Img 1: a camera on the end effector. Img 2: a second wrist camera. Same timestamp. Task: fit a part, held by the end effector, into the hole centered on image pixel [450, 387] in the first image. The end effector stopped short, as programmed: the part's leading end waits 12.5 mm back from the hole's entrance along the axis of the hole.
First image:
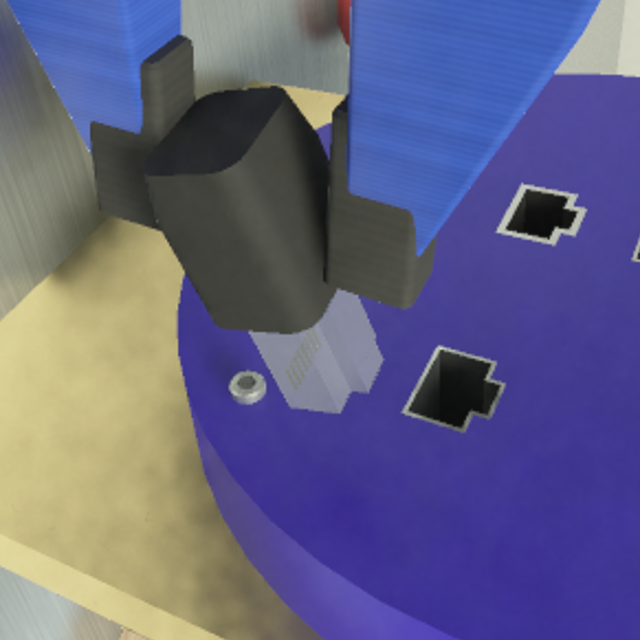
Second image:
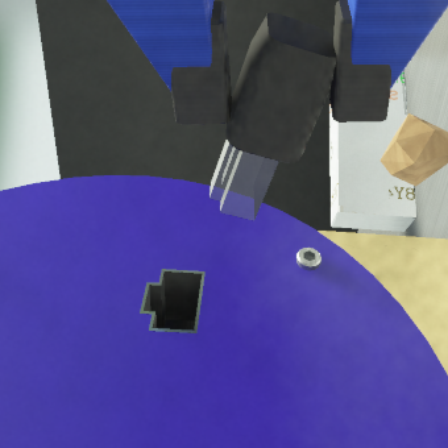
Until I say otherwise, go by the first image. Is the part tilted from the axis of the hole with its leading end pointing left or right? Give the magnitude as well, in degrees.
right, 16 deg
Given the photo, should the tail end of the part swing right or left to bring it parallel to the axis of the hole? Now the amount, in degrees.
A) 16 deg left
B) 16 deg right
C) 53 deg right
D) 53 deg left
B
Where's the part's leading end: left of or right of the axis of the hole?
left
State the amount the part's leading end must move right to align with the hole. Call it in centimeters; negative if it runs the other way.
1.4
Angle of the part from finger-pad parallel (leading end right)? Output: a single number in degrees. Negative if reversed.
20
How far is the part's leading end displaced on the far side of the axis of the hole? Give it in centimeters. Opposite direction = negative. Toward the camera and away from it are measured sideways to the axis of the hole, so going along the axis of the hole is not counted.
-1.0
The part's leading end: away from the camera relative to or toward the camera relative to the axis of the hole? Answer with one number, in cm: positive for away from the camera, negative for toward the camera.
-1.0
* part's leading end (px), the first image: (334, 373)
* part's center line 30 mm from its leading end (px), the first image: (235, 173)
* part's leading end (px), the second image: (237, 198)
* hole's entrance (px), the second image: (178, 299)
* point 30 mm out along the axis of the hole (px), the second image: (176, 176)
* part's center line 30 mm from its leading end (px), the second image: (290, 62)
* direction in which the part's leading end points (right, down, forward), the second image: [-0.33, 0.84, 0.42]
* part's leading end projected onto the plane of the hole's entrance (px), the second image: (234, 242)
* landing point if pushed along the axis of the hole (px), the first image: (340, 444)
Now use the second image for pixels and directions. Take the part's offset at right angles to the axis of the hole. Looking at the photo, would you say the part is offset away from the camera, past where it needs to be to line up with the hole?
Yes
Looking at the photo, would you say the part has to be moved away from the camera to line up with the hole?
No
